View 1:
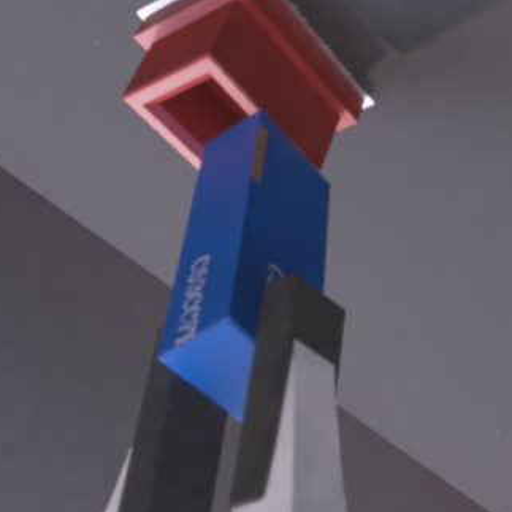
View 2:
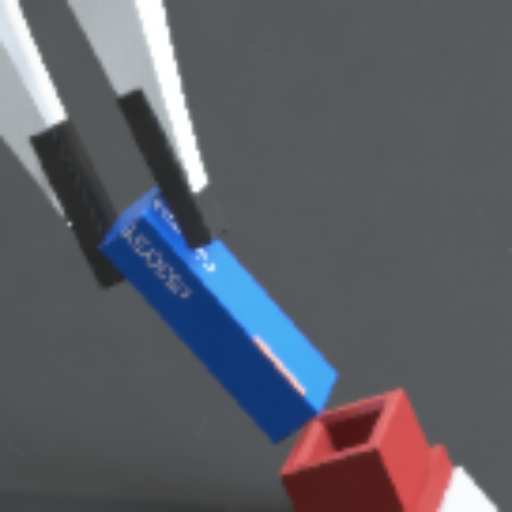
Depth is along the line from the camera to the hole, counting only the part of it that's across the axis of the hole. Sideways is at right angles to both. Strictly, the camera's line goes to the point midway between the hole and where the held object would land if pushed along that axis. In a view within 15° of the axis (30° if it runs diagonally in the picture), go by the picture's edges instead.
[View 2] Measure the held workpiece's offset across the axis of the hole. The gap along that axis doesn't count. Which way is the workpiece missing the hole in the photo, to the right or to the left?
It's missing it to the left.
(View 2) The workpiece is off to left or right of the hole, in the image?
Left
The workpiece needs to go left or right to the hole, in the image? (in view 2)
Right
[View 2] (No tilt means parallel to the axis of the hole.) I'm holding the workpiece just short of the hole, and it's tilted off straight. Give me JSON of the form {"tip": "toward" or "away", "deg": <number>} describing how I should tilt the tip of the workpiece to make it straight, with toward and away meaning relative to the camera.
{"tip": "away", "deg": 5}
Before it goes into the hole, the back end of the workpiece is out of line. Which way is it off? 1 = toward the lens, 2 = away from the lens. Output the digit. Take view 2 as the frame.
2
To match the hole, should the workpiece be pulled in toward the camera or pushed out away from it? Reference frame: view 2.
Pulled in
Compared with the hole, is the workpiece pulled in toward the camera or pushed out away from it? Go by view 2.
Pushed out
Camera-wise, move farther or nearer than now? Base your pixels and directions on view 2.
Nearer
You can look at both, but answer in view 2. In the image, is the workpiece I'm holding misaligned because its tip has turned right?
Yes
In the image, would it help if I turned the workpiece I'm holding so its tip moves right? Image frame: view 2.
No
